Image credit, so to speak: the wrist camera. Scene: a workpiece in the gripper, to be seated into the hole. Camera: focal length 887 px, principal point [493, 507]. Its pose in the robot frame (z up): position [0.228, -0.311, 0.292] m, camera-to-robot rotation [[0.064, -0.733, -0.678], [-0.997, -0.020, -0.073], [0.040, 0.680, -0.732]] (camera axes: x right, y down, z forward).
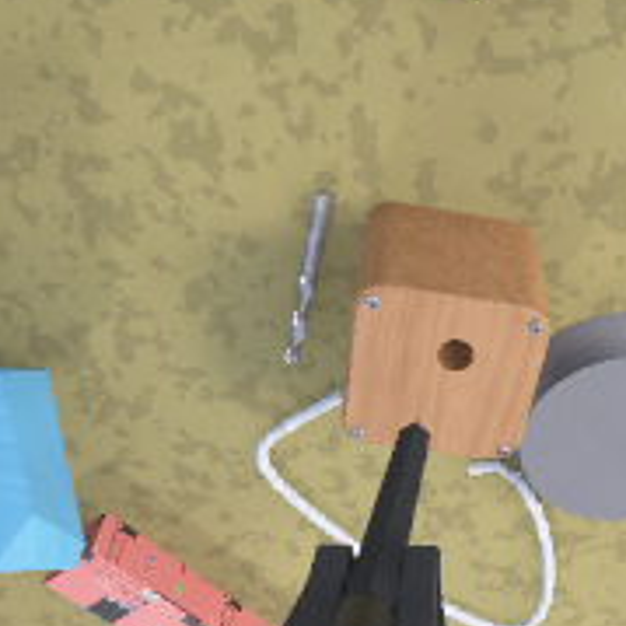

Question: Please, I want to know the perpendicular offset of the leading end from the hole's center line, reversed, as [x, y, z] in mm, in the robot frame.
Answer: [-11.1, -10.3, 0.0]
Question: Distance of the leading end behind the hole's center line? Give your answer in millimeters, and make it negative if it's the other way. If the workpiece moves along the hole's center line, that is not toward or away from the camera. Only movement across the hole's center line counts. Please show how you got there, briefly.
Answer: Leading end at [419, 419], hole at [455, 355]
Gap along the axis ≈ 47.7 mm
Pushed straight in, it lands at [422, 323]
Its miss has a component of 31.8 px toward the viewer
Scale that way ≈ 2.82 px/mm
Offset = 31.8 / 2.82 = 11.3 mm
Answer: -11.3
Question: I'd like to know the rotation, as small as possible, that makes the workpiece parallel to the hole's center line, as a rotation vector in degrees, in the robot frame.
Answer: [3, -23, 0]
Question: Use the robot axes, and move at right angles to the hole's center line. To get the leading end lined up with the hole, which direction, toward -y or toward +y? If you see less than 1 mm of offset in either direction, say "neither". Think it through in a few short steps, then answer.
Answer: Move to the right ≈ 10.1 mm, along [0.02, -1.00, 0.00]
Move away from the viewer ≈ 11.3 mm, along [-1.00, -0.02, 0.00]
y: 10.1 × -1.0 + 11.3 × -0.02 = -10.3 mm
Answer: -y
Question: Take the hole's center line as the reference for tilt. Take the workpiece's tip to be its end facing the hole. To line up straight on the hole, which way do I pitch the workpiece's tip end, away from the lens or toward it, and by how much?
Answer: Toward the lens, 23°
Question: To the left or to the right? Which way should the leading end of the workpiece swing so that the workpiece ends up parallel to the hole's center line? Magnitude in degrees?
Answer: left, 3°
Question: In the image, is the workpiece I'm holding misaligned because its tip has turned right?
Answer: Yes
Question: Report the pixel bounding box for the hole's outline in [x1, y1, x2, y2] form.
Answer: [436, 339, 474, 371]
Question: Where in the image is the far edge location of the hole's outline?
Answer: [455, 371]
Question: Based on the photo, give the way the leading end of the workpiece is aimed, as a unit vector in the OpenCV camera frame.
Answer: [-0.01, -0.34, 0.94]
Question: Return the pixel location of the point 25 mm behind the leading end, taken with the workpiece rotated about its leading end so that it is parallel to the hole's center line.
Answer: [417, 483]
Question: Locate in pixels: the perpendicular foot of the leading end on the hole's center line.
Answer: [457, 453]
